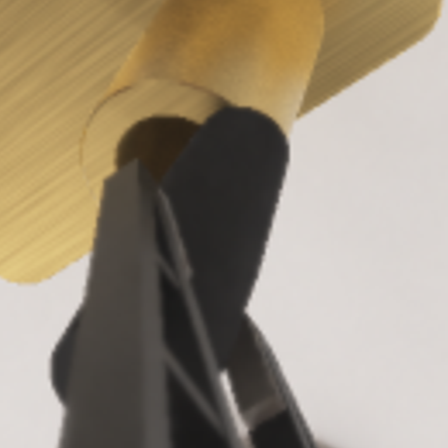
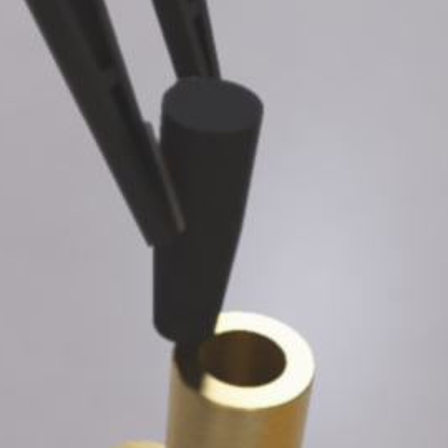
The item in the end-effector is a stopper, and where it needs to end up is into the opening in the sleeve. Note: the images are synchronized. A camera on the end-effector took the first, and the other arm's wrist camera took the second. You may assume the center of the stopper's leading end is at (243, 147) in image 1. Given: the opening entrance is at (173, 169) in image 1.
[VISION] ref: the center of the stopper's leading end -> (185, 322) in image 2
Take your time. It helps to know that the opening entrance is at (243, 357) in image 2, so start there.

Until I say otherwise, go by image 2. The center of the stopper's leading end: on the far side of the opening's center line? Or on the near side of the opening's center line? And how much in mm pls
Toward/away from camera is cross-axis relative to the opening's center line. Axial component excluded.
3.8 mm to the far side

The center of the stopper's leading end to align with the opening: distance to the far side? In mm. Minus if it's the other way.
-3.8

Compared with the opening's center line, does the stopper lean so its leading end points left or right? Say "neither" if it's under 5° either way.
neither
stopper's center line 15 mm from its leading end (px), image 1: (210, 217)
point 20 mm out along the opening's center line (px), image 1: (129, 261)
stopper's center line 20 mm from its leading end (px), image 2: (196, 230)
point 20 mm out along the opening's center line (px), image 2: (254, 264)
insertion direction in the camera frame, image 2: [-0.01, 0.78, 0.63]
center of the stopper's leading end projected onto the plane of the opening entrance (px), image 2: (183, 336)
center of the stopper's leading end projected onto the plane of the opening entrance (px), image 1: (248, 135)

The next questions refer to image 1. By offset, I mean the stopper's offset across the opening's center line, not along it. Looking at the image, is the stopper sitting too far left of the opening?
No

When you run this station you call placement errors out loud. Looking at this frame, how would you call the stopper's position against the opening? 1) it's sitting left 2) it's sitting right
2
